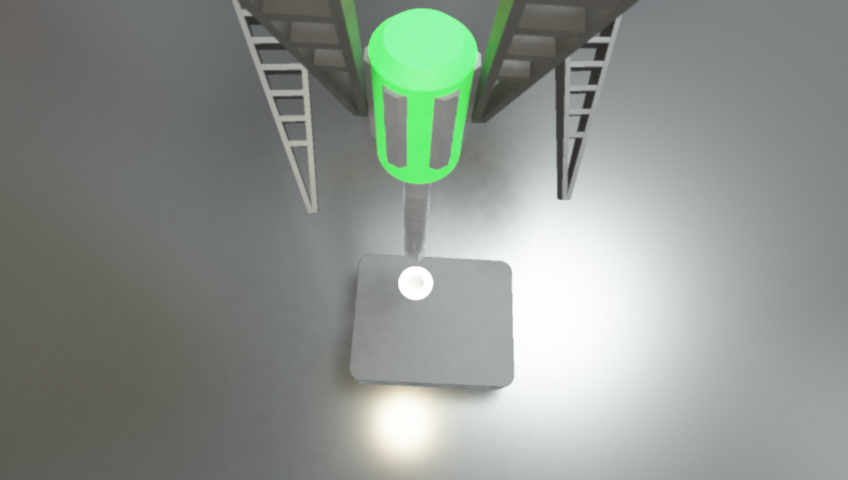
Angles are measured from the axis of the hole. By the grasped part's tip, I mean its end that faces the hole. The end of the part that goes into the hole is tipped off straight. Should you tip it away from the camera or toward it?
away
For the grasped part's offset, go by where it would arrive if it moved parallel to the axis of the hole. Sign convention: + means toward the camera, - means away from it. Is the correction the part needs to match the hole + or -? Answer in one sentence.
The correction is +.
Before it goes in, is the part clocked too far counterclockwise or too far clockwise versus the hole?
clockwise
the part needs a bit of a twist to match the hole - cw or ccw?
ccw
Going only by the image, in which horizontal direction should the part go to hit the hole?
Rightward
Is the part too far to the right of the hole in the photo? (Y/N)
N
